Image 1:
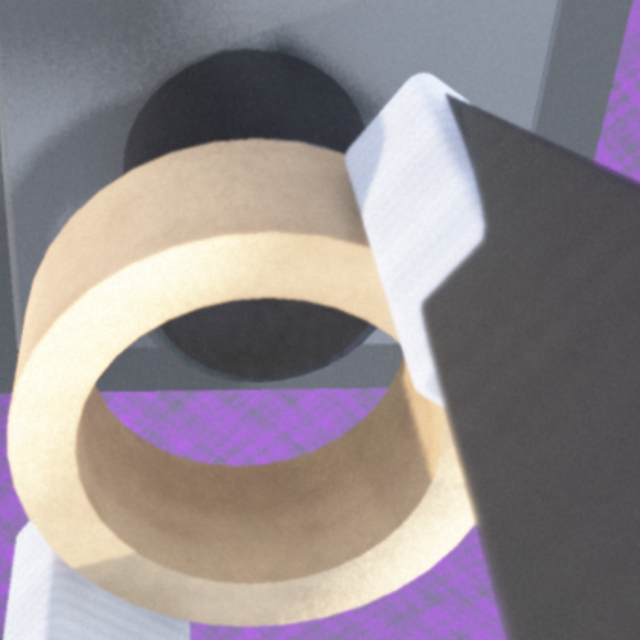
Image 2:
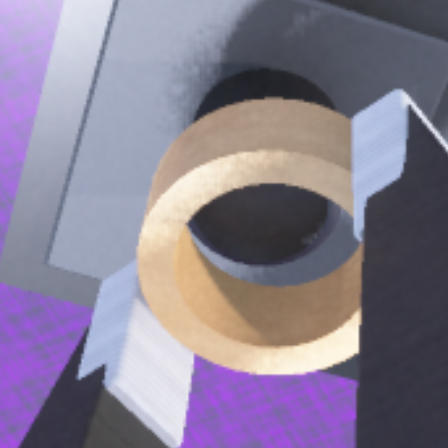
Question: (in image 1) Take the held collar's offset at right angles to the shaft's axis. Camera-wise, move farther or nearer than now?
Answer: Nearer
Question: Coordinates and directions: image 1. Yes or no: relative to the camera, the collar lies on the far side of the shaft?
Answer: Yes
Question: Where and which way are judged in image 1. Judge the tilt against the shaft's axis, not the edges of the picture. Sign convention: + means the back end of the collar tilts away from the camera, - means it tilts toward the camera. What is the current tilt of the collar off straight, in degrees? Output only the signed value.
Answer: -1.6
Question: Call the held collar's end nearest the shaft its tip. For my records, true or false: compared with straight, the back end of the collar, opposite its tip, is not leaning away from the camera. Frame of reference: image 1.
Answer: True
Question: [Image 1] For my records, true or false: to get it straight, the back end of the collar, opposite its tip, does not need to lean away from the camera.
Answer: False
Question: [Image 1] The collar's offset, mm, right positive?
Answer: -3 mm
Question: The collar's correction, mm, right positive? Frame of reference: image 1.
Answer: 3 mm
